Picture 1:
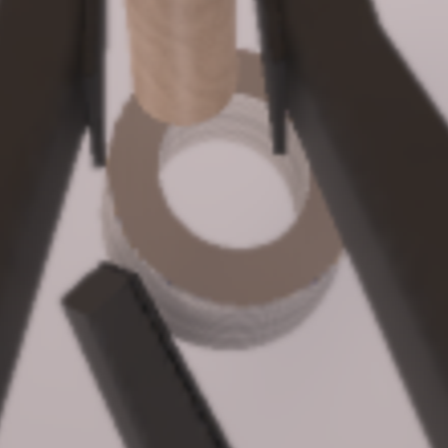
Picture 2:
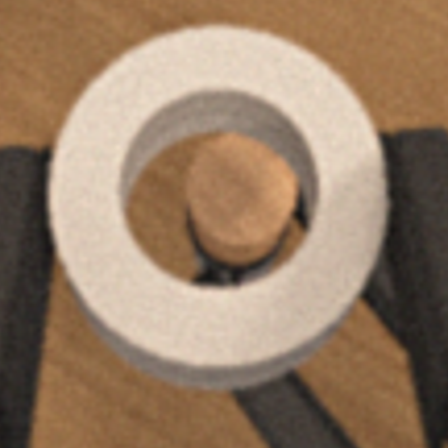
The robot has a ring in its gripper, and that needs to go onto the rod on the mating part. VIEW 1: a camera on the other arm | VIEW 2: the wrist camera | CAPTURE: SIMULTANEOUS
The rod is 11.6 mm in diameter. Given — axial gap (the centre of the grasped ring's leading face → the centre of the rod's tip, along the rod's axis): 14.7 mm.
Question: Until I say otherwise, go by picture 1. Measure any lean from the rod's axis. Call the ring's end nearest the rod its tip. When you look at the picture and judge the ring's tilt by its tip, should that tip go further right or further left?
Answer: The tip should go further left.
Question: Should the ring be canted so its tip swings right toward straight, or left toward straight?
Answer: Left
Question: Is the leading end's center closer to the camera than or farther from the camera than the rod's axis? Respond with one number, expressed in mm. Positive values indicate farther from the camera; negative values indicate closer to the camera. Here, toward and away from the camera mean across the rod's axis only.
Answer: -2
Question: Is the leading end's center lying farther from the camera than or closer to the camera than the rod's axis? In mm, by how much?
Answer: closer, 2 mm
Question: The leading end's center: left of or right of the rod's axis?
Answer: right
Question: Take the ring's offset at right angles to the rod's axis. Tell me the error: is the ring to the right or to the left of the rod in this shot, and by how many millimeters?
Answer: To the right, 5 millimeters
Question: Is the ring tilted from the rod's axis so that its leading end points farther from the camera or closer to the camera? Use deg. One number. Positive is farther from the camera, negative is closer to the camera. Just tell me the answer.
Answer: -6
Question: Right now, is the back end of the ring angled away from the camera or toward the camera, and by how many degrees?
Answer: Away from the camera, 6 degrees
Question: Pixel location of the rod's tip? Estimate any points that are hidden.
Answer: (184, 76)
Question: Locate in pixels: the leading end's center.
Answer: (234, 167)
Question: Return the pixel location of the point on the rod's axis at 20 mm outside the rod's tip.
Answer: (190, 180)
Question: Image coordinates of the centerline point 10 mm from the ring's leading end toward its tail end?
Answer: (224, 206)
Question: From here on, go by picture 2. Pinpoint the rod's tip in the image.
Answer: (241, 188)
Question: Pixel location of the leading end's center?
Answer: (216, 221)
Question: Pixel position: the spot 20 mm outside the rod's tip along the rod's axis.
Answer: (244, 161)
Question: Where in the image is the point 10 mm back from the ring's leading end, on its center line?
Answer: (218, 190)
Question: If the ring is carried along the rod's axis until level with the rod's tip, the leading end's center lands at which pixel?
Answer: (217, 235)
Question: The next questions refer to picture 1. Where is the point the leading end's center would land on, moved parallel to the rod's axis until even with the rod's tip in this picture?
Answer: (232, 89)
